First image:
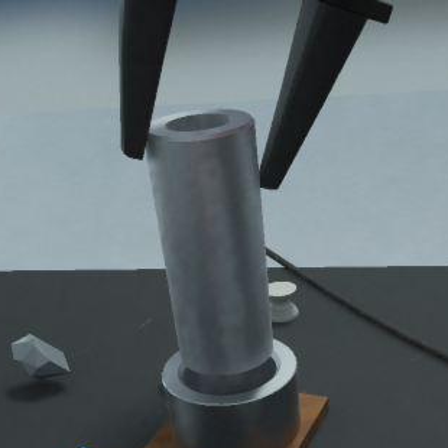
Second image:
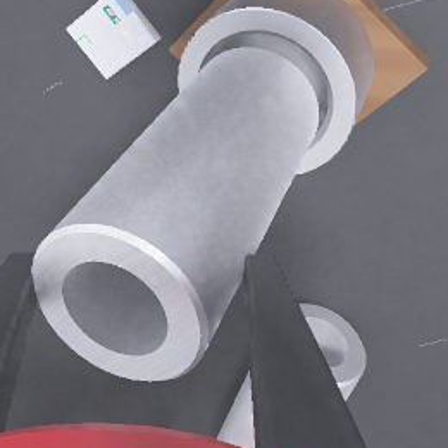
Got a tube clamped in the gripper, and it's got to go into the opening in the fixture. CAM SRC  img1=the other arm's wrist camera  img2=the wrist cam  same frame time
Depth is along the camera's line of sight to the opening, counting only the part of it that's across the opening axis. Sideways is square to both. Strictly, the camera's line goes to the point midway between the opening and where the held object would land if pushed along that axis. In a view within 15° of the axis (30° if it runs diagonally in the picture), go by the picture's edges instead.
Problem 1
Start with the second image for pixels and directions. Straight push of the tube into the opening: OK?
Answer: Yes. It's lined up and straight, so push it straight in.
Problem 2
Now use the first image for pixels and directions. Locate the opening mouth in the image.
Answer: (229, 366)
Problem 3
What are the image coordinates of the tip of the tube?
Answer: (226, 350)
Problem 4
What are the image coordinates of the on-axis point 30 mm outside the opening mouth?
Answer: (221, 303)
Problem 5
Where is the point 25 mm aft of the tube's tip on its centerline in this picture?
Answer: (220, 297)
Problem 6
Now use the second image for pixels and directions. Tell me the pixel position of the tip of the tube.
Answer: (255, 107)
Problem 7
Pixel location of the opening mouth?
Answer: (262, 97)
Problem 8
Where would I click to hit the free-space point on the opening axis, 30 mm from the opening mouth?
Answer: (231, 142)
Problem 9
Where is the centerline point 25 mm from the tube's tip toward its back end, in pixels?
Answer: (227, 147)
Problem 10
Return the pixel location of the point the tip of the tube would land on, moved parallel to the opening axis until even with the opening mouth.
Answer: (262, 96)
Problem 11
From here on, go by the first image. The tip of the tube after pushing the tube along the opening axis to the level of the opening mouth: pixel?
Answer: (229, 366)
